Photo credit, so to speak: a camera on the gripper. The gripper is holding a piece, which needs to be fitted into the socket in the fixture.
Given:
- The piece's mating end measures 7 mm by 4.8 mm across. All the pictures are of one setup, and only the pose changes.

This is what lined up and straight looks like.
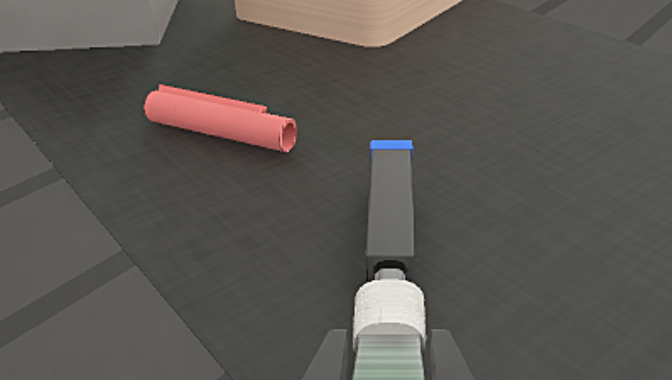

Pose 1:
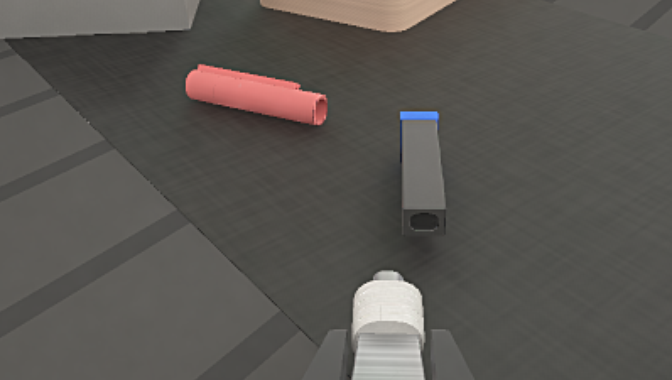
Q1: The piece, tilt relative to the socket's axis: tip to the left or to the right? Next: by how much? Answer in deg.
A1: Left, 0.7°
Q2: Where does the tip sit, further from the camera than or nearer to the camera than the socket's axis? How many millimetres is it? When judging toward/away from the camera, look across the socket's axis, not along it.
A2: Nearer, 1.0 mm
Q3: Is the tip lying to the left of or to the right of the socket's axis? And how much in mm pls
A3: Left, 9.4 mm
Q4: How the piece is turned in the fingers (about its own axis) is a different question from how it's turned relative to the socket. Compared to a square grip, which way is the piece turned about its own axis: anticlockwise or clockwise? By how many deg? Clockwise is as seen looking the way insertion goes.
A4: Clockwise, 2.6°
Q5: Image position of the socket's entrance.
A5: (424, 222)
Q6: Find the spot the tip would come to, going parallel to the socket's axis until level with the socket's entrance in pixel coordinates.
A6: (388, 220)
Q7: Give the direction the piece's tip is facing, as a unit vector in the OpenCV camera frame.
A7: [-0.01, -0.56, 0.83]

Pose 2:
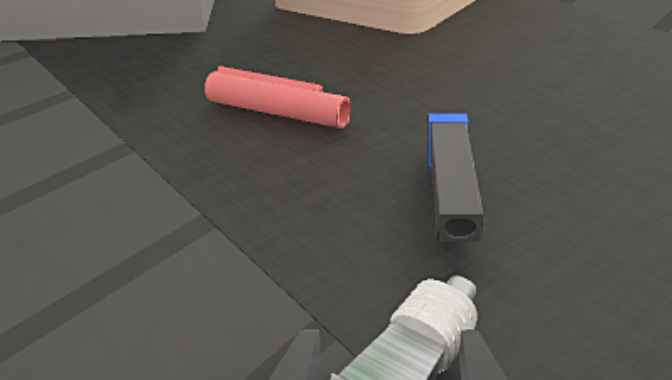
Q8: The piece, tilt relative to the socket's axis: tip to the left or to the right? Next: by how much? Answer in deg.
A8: Right, 28.6°
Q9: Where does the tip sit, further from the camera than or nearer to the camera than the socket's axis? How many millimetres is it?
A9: Further, 1.1 mm
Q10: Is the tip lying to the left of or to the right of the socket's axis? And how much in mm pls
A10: Left, 1.1 mm
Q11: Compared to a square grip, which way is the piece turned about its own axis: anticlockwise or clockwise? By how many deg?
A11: Clockwise, 8.5°
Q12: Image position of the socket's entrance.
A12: (460, 227)
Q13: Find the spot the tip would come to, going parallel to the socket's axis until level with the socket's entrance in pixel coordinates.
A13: (456, 231)
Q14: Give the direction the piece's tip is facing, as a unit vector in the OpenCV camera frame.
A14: [0.49, -0.49, 0.72]

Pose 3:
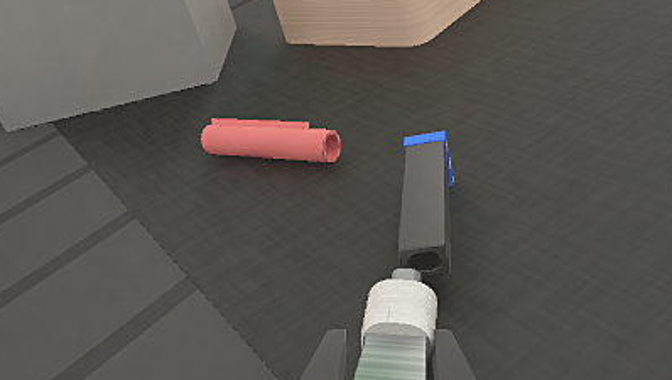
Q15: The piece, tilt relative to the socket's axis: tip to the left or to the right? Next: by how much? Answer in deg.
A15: Right, 3.1°
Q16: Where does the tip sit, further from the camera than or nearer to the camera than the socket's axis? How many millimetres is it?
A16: Further, 0.9 mm
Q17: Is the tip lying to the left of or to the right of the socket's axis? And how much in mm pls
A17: Left, 4.1 mm
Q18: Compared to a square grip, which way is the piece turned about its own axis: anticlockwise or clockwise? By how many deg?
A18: 0.0°
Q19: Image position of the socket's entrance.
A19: (424, 262)
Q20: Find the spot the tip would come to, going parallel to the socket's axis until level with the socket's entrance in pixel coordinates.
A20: (407, 264)
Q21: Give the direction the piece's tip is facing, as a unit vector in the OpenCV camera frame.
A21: [0.10, -0.60, 0.79]

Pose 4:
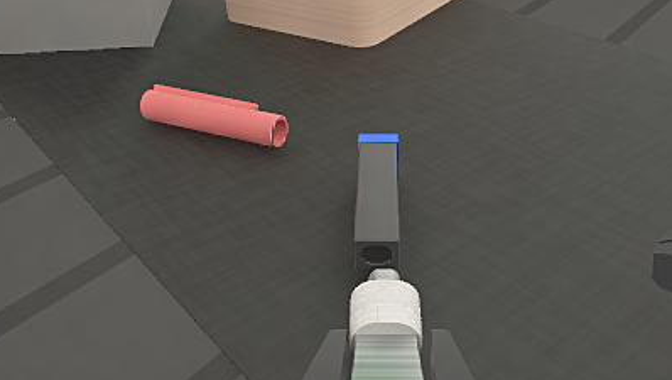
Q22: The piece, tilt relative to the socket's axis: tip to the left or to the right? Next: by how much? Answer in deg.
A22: Left, 0.9°
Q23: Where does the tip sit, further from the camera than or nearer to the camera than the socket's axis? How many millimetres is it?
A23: Nearer, 2.6 mm
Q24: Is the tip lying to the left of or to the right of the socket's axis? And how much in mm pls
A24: Right, 1.9 mm
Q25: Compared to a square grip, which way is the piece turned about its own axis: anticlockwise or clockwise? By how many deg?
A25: Clockwise, 2.3°
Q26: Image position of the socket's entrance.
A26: (376, 254)
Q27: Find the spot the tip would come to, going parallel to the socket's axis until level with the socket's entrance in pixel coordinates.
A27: (384, 246)
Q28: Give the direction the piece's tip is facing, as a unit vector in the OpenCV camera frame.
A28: [-0.03, -0.59, 0.81]

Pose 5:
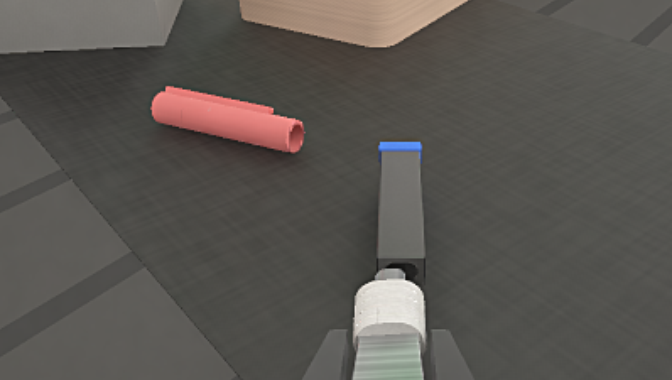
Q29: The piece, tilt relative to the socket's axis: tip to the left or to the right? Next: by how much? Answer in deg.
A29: 0.0°
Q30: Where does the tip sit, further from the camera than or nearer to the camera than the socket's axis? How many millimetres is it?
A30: Nearer, 0.3 mm
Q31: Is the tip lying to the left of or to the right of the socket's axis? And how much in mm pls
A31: Left, 2.5 mm
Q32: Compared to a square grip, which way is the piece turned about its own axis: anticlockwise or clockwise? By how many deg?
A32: Anticlockwise, 4.5°
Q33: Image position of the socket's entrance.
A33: (401, 272)
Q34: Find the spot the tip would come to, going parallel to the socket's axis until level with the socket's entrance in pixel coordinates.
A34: (390, 271)
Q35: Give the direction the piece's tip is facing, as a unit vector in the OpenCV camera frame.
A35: [0.00, -0.60, 0.80]
